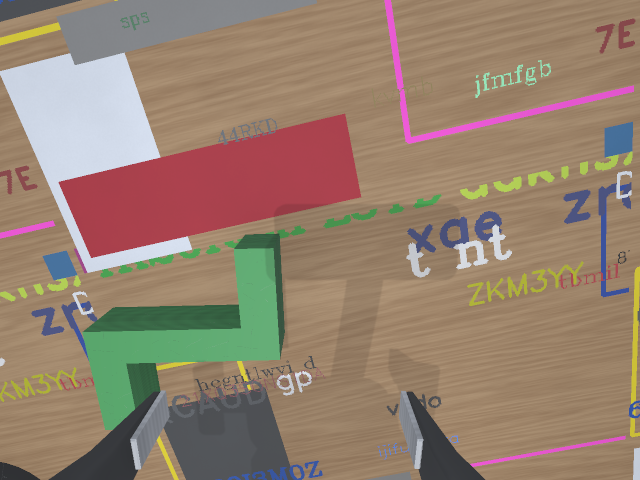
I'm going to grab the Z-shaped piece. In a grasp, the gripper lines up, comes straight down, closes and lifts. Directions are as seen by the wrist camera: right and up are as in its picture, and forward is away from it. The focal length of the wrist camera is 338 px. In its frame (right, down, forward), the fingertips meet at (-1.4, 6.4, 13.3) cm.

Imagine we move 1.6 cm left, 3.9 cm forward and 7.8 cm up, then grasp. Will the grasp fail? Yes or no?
Yes
